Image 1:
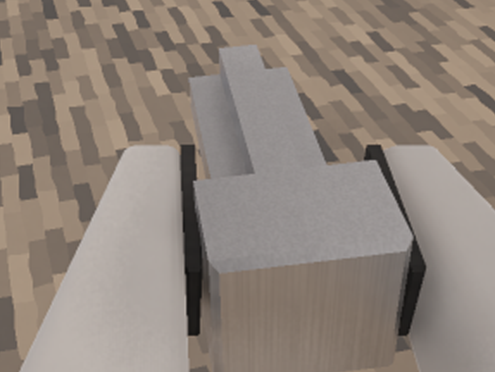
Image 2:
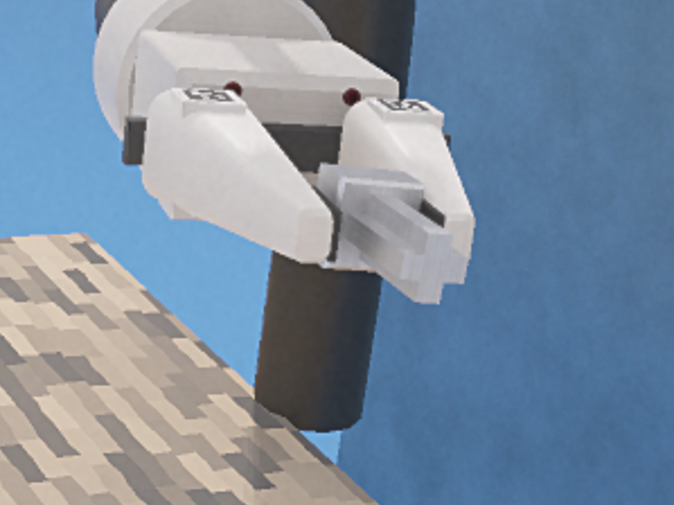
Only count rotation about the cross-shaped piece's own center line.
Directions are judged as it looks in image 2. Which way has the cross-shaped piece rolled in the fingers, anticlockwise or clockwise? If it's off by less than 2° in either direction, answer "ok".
clockwise
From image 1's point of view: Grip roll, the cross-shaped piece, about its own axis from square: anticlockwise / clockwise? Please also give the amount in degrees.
anticlockwise, 4.1°
